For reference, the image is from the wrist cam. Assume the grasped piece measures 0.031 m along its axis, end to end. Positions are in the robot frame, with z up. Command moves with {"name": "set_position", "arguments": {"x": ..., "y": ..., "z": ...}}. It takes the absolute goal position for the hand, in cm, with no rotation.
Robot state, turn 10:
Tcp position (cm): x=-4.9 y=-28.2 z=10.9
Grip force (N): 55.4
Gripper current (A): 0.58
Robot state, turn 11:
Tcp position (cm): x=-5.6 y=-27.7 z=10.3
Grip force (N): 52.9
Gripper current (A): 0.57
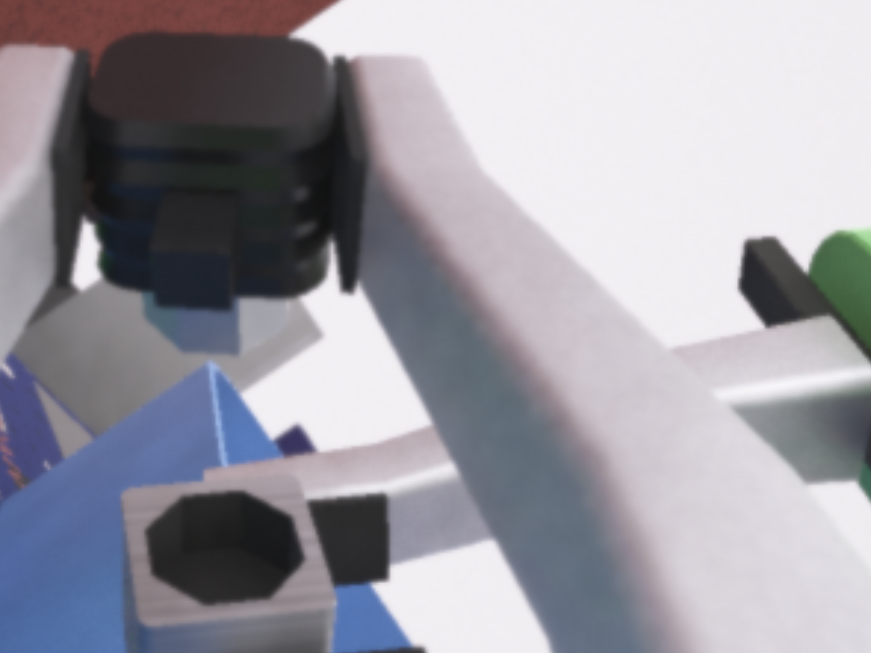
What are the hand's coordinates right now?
x=-5.6 y=-27.7 z=10.3

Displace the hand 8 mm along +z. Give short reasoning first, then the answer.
Now at x=-5.6 y=-27.7 z=10.3
Move by x=0.0 y=0.0 z=0.8
x: -5.6 + 0.0 = -5.6
y: -27.7 + 0.0 = -27.7
z: 10.3 + 0.8 = 11.1
=> {"name": "set_position", "arguments": {"x": -5.6, "y": -27.7, "z": 11.1}}
